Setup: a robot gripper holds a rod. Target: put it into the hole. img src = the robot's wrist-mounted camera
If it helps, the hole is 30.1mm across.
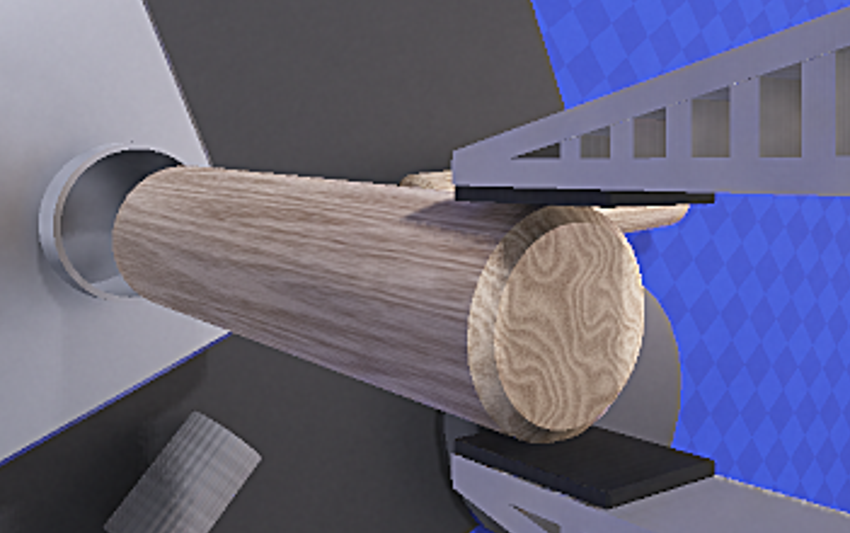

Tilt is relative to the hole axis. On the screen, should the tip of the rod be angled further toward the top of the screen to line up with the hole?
No
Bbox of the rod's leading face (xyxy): [119, 175, 237, 294]
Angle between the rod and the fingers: 2.5°
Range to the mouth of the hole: 21.9 cm
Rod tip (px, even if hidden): [181, 235]
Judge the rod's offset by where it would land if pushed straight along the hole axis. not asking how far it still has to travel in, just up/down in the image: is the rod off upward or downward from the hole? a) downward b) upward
a
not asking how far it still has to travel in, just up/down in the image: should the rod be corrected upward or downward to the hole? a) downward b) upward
b
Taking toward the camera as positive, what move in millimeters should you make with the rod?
2.5 mm
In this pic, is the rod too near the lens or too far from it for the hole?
Too far
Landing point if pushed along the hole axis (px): [150, 231]
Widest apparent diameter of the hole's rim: 152 px
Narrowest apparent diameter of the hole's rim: 146 px
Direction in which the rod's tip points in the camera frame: [-0.67, -0.04, 0.74]
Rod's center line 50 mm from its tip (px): [309, 264]
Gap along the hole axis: 15.6 mm
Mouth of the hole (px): [139, 222]
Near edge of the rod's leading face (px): [120, 228]
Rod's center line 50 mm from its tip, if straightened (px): [311, 252]
